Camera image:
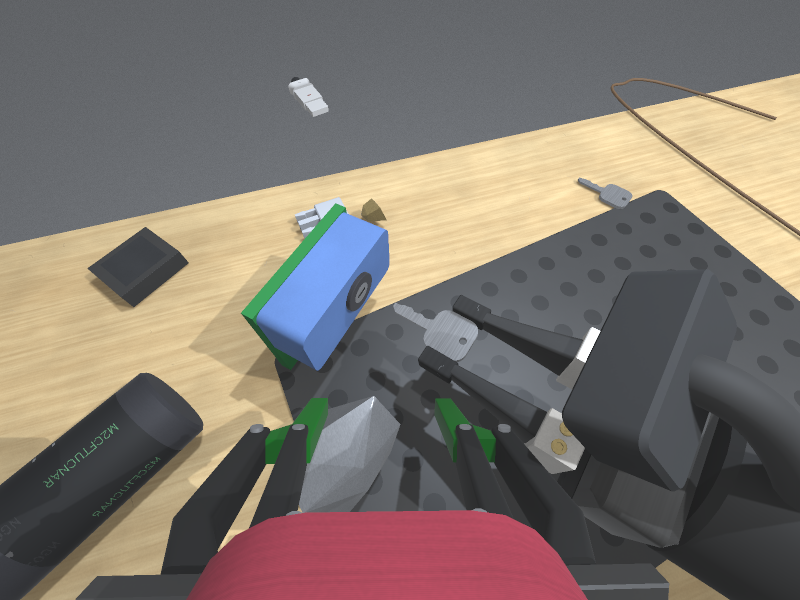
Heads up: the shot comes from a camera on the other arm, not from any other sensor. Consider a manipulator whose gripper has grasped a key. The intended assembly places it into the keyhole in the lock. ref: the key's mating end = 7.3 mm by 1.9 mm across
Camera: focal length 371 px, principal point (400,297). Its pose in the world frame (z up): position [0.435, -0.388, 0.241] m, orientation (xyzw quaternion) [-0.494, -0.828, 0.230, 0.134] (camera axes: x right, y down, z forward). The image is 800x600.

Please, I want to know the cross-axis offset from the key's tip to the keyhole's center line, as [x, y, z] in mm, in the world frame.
[-1.5, 0.0, -7.2]
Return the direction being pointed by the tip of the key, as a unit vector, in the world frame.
[-0.11, -0.99, -0.09]
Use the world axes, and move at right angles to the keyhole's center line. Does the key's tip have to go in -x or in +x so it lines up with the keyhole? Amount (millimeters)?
-x, 1.5 mm
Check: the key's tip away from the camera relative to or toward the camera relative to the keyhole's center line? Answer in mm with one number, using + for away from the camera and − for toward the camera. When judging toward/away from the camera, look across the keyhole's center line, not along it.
-7.1
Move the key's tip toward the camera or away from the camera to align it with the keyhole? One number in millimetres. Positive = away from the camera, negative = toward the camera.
7.1
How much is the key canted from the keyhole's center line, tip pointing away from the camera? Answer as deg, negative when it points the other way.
7
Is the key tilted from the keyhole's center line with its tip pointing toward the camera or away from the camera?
Away
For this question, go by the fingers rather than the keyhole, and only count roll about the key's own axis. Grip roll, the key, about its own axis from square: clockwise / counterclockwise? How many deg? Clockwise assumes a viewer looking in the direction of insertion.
Hard to tell from this view: probably between 14° clockwise and 22° counterclockwise. I'd look again from closer, or from another side.
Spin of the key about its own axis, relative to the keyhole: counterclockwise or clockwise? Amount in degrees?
Hard to tell from this view: probably between 8° clockwise and 28° counterclockwise. A closer look or another angle would help.
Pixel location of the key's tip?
(394,304)
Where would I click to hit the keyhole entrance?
(361,292)
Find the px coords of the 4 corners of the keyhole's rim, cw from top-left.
(364,286), (365,288), (358,298), (357,296)
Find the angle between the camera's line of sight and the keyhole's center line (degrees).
70°
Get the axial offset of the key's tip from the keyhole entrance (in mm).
23.3 mm
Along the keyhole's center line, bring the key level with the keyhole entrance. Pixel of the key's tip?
(358,288)
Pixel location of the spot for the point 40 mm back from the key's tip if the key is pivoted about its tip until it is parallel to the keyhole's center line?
(460,336)
